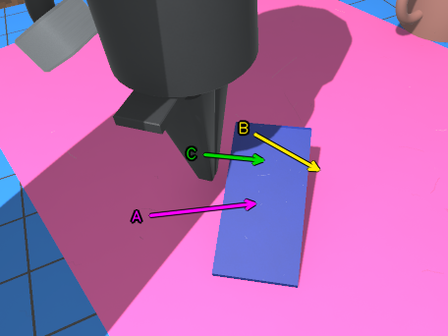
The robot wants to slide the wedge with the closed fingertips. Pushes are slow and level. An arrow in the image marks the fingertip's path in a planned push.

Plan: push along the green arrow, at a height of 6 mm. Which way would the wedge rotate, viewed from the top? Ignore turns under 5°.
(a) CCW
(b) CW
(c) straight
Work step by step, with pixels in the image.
The push goes from [204, 154] to [262, 160].
In the image, it goes mostly right.
The center of mass is at [267, 188]. Projected to the push's height, it's at [267, 195].
The push's line passes above the center of mass.
Pushing right, above the center of mass, turns it clockwise.
Answer: b
